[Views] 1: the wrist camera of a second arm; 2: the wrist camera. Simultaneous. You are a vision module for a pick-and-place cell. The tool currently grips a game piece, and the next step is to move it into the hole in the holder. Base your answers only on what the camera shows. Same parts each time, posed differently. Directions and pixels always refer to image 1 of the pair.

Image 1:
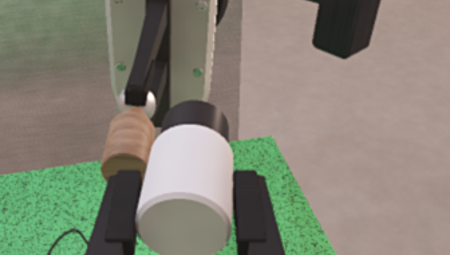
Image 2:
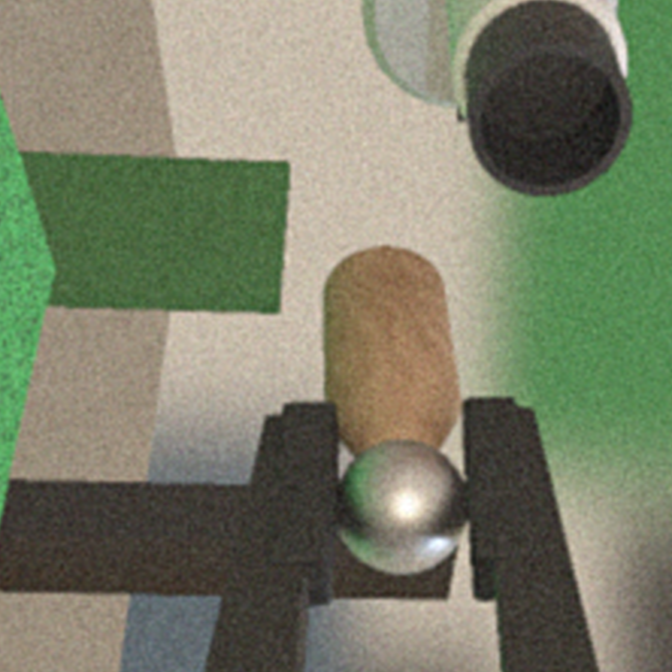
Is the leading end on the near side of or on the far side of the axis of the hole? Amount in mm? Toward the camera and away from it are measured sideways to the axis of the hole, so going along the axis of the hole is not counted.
far side, 25 mm
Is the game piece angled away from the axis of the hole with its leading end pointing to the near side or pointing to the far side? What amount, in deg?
far side, 3°
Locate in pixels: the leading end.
(125, 172)

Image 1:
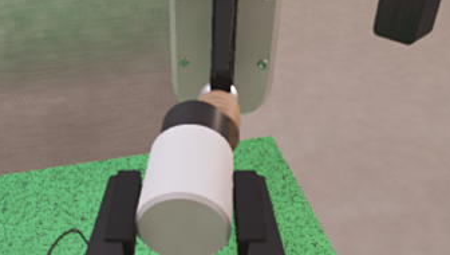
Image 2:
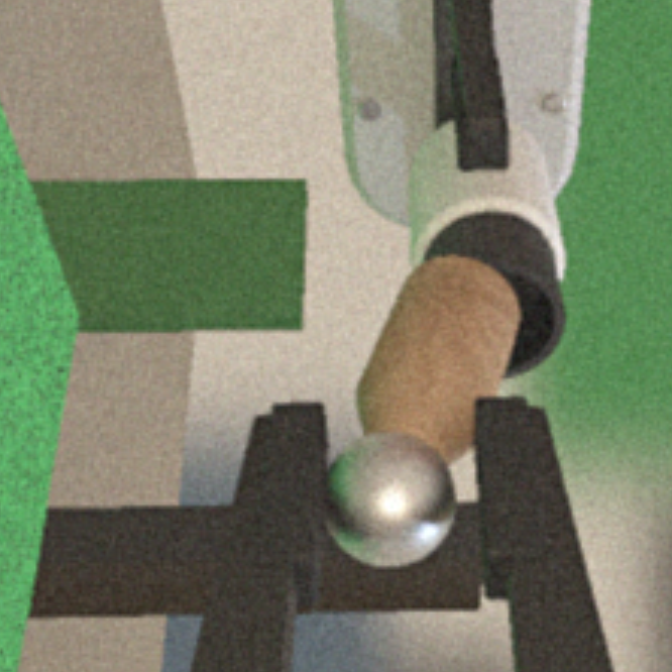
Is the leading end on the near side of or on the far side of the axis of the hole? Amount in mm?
far side, 5 mm
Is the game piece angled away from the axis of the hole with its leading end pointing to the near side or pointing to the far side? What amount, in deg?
near side, 14°
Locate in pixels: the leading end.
(213, 136)

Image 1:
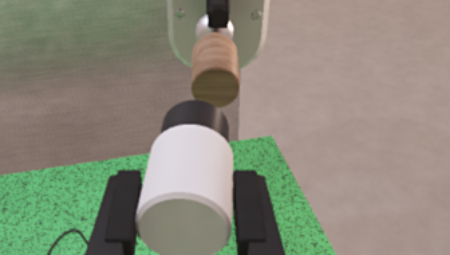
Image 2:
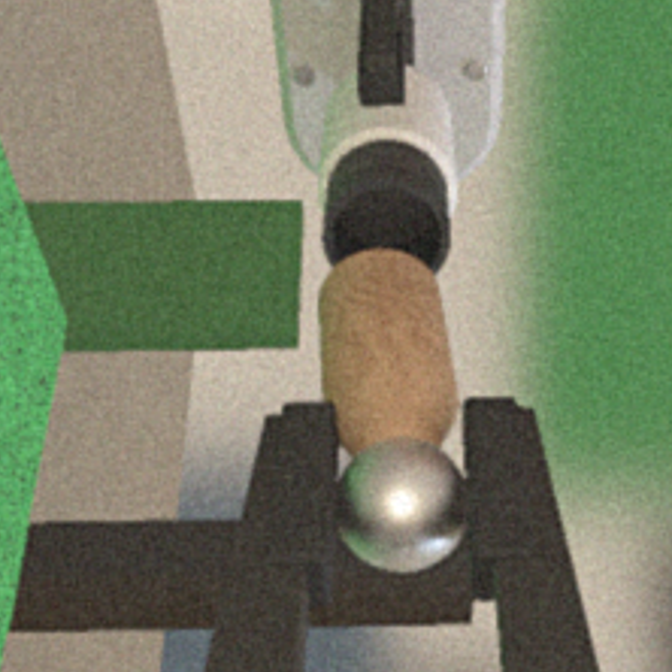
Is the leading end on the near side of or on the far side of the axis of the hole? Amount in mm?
0 mm
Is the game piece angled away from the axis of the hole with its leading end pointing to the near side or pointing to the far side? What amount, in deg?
far side, 4°
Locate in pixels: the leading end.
(215, 89)

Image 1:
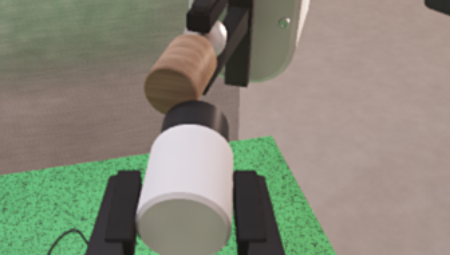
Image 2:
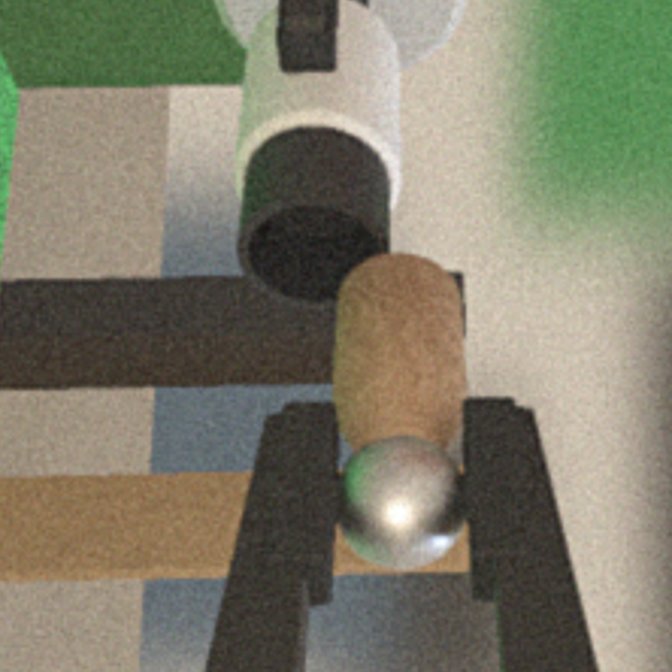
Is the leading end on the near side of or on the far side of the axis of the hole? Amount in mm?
near side, 10 mm
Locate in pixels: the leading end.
(169, 93)

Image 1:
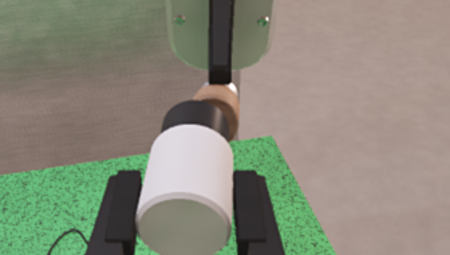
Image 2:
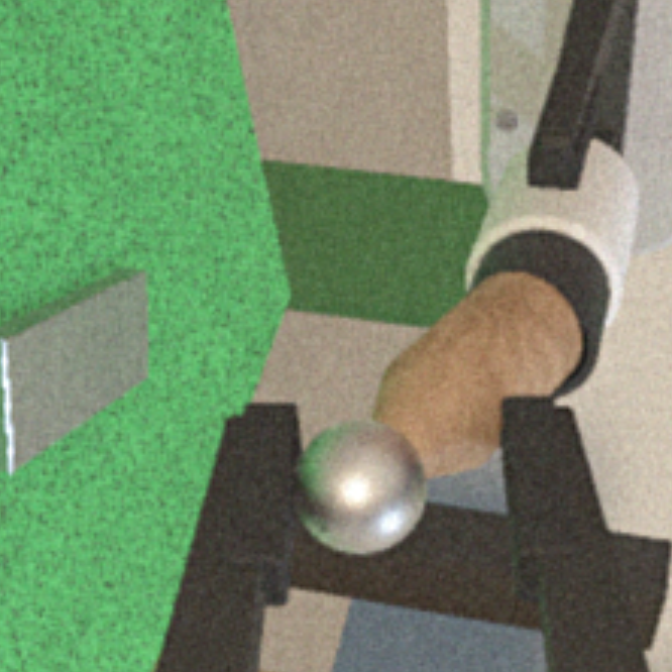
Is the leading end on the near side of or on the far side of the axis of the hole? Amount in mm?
near side, 1 mm
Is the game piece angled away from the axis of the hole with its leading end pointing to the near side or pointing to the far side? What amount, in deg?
near side, 19°
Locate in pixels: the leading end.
(210, 123)

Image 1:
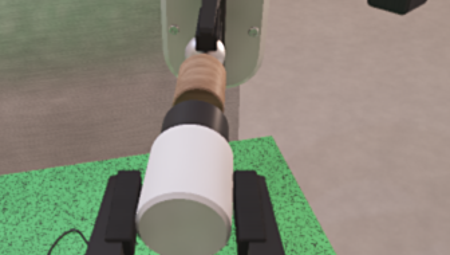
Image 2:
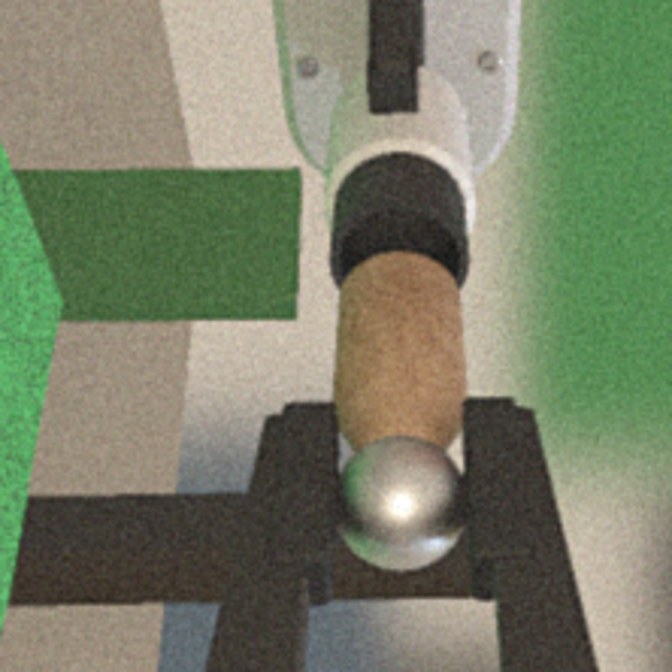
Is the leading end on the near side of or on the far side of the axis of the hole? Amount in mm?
0 mm
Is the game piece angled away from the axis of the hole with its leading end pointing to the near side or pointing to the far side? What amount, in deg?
0°
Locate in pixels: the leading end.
(197, 110)
